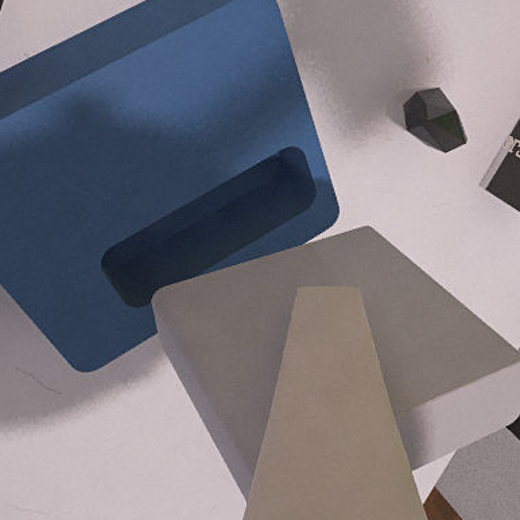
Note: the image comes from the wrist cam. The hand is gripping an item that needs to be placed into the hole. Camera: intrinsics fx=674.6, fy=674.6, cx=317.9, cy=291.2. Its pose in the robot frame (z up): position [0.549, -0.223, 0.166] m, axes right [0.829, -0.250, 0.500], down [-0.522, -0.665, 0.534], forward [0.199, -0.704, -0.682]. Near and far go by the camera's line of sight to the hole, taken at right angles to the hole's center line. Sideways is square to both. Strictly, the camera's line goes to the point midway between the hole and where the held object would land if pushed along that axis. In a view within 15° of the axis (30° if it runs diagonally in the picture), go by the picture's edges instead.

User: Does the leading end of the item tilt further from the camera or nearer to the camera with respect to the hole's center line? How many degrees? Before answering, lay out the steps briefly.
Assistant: If it were straight, the item would be seen about 44° from end-on
It's seen about 42° from end-on
Its tail end leans 44 - 42 = 2° nearer to the camera, so its leading end points further from the camera
Answer: Further, 2°

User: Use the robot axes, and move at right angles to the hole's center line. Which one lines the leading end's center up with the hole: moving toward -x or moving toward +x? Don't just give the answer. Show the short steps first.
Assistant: Move to the right ≈ -1.5 mm, along [0.98, 0.20, 0.00]
Move further from the camera ≈ -0.4 mm, along [0.20, -0.98, 0.00]
x: -1.5 × 0.98 + -0.4 × 0.2 = -1.6 mm
Answer: -x

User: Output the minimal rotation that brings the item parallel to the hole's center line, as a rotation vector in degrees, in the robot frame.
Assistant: [2, 1, 0]

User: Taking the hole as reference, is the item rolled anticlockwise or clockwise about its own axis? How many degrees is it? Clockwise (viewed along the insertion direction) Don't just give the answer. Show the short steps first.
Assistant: Across its leading end, its midline runs from (155, 322) to (373, 252)
Matched to the hole, that would run from (166, 348) to (370, 225)
So it's rolled about 17° clockwise
Answer: Clockwise, 17°

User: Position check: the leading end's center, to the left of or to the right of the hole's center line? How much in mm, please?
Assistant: Right, 1.5 mm

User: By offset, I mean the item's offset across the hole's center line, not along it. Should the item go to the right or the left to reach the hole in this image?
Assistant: The left

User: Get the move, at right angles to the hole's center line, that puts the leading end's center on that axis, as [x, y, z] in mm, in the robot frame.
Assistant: [-1.5, 0.1, 0.0]

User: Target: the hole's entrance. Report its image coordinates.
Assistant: (215, 227)

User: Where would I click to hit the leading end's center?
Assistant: (271, 284)

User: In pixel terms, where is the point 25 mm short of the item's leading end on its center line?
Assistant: (324, 347)

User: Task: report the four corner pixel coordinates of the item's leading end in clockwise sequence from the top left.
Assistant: (148, 290), (374, 222), (372, 280), (161, 352)

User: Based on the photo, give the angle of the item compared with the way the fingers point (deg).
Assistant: 29°

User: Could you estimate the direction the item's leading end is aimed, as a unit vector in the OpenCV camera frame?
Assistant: [-0.48, -0.52, 0.71]

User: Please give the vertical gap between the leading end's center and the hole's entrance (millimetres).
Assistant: 29.6 mm

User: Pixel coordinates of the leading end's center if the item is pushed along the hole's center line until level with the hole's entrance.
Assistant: (220, 224)

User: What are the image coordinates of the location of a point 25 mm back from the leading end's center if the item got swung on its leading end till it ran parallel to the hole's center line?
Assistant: (326, 348)

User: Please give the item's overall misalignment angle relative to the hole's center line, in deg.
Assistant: 2°
